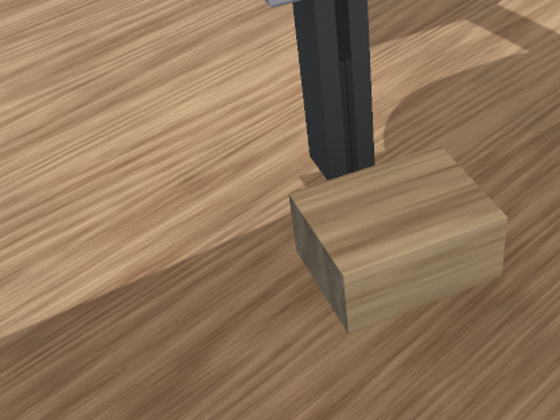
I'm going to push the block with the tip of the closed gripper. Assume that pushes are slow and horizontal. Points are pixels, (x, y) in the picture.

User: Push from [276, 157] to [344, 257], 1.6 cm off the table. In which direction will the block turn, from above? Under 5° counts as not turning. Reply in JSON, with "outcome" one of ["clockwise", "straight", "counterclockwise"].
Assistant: {"outcome": "counterclockwise"}
